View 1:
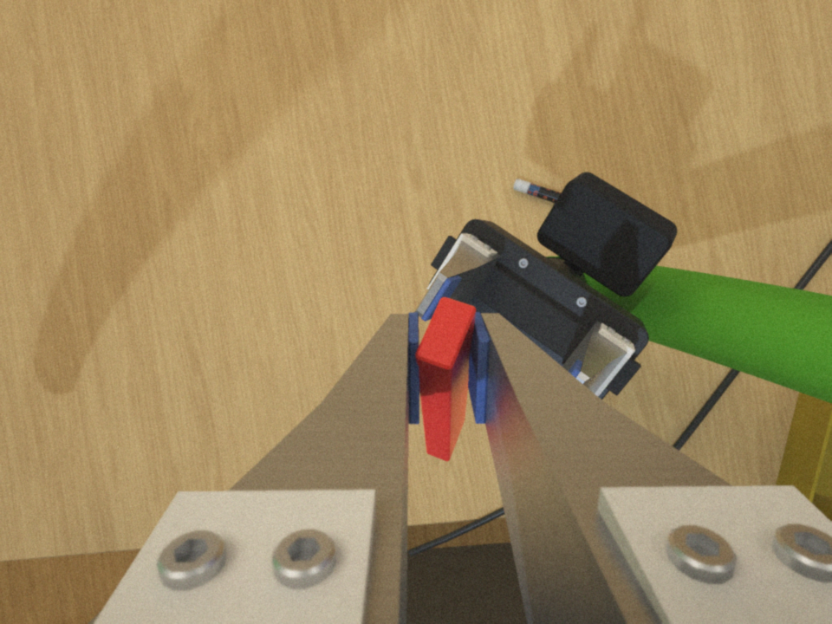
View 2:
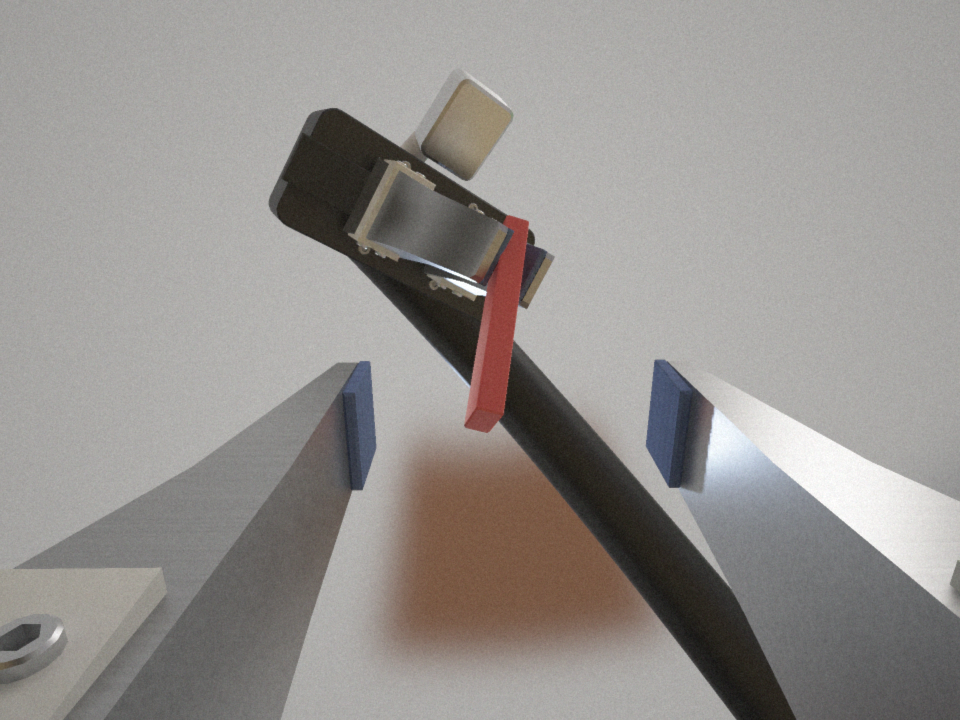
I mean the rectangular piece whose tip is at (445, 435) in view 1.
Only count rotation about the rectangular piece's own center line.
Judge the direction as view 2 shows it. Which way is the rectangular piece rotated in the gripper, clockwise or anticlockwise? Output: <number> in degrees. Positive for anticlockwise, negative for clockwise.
+23
